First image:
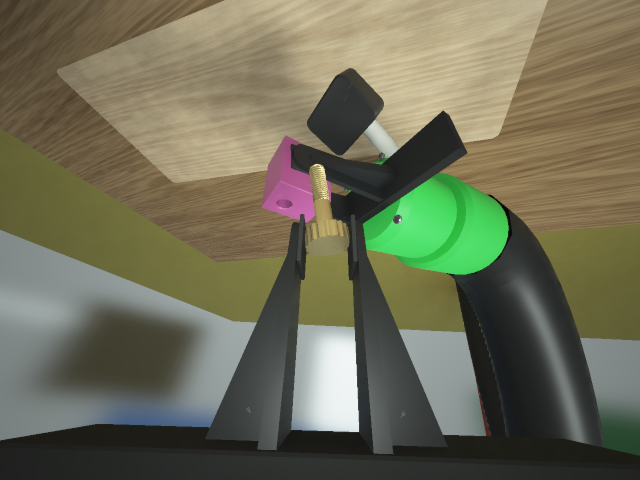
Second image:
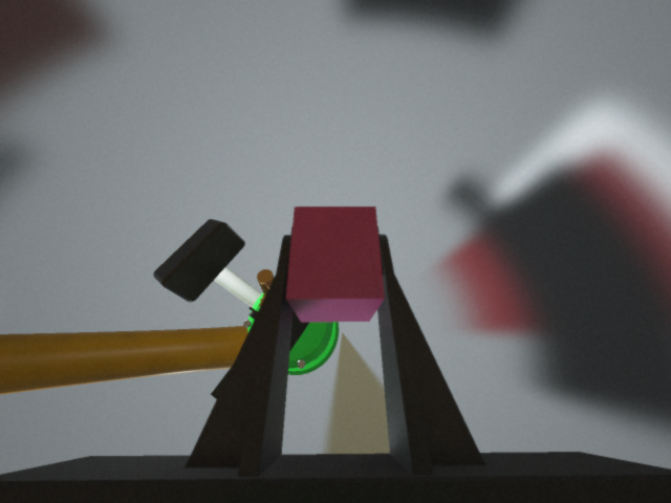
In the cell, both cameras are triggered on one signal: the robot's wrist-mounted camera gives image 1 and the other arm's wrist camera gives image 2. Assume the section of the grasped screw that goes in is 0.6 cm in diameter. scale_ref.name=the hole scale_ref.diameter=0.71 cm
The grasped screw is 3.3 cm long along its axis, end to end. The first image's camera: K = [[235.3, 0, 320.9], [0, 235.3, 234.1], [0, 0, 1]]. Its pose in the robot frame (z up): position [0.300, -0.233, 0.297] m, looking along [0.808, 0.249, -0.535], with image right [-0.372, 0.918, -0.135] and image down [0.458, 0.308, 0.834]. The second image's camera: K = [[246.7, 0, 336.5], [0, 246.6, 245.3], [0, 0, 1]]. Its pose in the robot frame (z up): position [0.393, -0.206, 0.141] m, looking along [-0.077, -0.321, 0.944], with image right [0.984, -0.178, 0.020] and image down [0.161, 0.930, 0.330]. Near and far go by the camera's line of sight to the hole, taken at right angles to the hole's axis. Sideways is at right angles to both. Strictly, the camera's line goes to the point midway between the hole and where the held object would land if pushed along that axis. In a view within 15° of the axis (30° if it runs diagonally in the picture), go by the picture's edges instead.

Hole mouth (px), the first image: (284, 204)
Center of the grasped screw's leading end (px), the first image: (316, 169)
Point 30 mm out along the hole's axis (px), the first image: (278, 263)
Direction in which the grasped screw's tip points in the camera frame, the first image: [-0.12, -0.86, 0.50]
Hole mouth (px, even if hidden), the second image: (342, 272)
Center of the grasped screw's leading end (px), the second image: (265, 276)
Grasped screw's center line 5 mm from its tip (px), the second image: (267, 281)
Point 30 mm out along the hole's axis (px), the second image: (340, 296)
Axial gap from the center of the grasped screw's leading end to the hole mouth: 0.5 mm
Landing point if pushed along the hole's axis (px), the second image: (264, 275)
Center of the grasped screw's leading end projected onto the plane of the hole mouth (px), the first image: (316, 168)

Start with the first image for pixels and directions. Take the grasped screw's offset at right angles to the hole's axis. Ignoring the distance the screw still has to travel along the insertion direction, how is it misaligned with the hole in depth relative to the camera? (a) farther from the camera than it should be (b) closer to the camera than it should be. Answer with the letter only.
b

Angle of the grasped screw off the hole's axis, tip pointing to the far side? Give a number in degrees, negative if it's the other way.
1
